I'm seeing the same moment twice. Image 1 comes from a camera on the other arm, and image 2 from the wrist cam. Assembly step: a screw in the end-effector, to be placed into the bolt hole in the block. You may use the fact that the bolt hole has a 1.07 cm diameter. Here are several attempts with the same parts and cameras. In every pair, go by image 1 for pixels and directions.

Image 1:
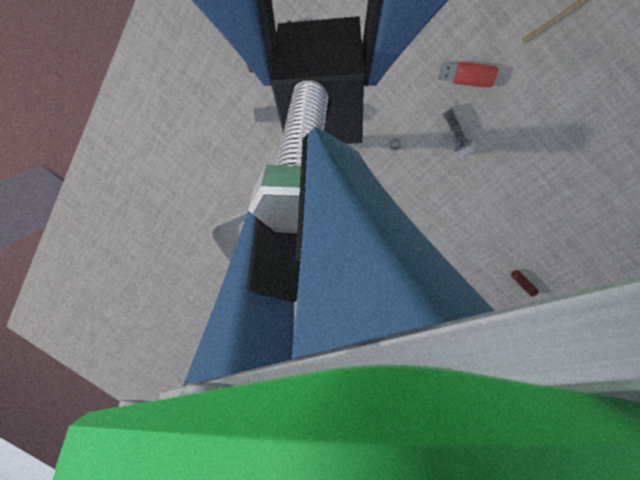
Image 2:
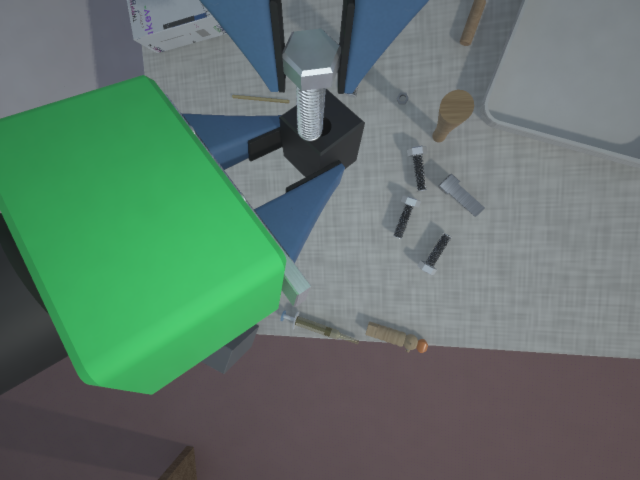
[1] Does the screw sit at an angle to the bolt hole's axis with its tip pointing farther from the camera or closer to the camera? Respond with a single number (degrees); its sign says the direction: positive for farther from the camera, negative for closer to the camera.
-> +2

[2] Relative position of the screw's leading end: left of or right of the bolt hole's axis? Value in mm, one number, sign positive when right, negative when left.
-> -1

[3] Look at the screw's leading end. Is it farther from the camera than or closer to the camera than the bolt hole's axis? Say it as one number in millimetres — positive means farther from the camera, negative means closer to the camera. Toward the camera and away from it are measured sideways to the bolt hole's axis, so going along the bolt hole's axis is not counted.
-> -5

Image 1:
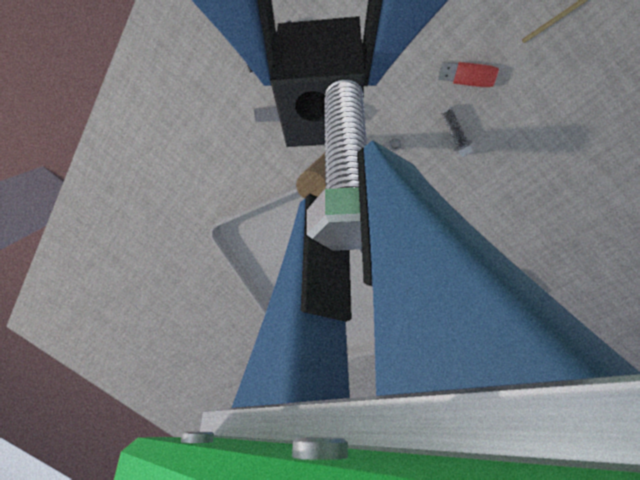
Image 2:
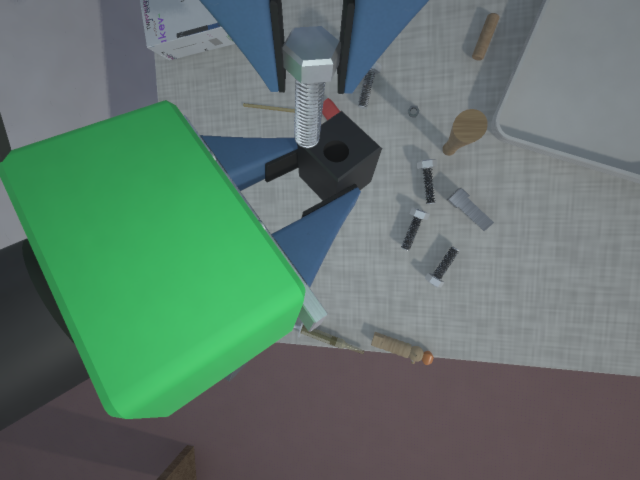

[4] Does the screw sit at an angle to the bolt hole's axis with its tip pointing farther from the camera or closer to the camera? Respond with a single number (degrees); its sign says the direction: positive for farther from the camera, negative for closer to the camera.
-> -4

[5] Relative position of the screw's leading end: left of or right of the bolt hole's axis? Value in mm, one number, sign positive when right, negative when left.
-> +8

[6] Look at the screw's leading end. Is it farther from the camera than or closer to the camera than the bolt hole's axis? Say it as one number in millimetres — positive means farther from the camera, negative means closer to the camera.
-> -9

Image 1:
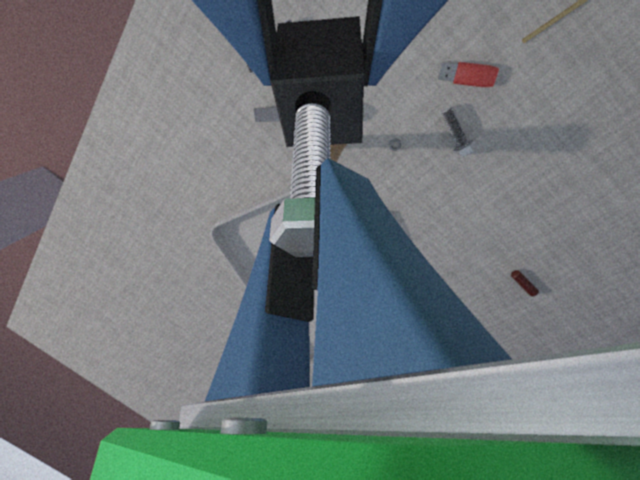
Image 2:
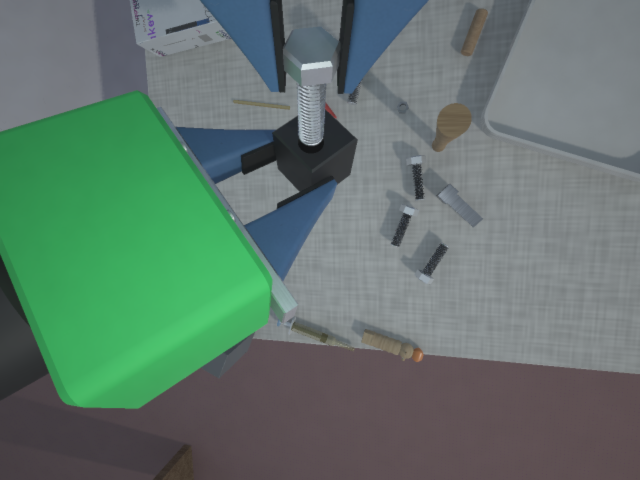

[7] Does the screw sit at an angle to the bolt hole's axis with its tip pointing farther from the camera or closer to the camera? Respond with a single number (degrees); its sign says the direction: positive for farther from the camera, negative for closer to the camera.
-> 0

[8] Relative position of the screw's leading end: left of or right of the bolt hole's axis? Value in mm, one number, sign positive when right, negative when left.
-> 0

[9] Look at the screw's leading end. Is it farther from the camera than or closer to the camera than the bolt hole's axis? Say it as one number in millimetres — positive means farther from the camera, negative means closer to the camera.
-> 0
